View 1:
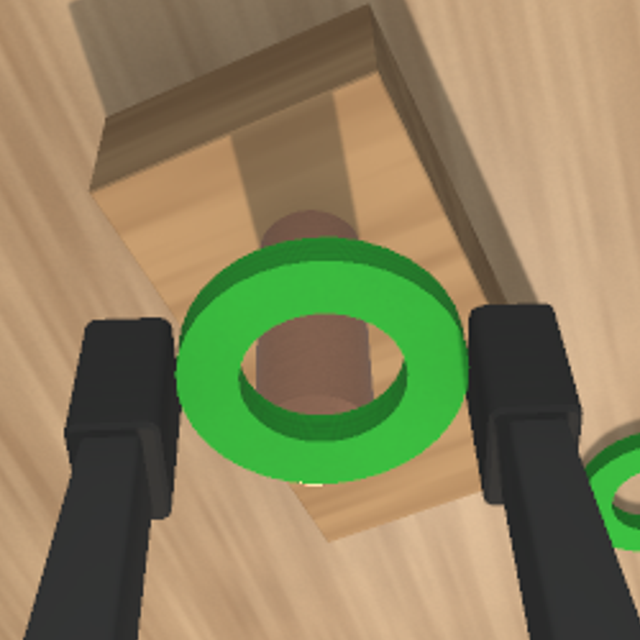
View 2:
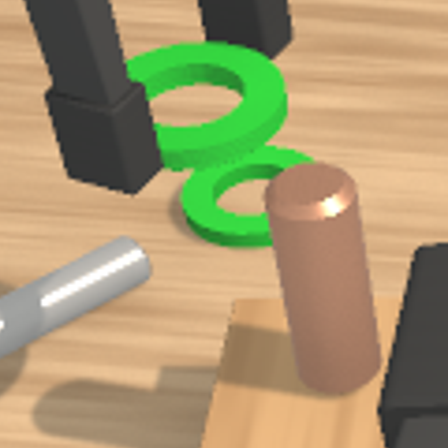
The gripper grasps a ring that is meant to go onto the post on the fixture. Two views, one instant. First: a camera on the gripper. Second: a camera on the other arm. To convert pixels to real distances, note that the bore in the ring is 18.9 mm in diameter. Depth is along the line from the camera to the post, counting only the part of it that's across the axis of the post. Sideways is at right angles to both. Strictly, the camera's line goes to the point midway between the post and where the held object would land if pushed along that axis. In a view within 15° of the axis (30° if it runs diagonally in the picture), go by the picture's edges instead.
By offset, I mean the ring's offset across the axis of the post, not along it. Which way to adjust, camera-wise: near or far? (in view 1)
Far.

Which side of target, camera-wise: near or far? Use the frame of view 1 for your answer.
Near.

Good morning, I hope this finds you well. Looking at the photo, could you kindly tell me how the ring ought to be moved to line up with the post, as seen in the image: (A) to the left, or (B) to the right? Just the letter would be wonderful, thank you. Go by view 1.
A

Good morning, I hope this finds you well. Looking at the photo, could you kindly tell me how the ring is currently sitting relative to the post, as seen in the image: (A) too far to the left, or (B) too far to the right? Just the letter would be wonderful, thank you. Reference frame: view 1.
B
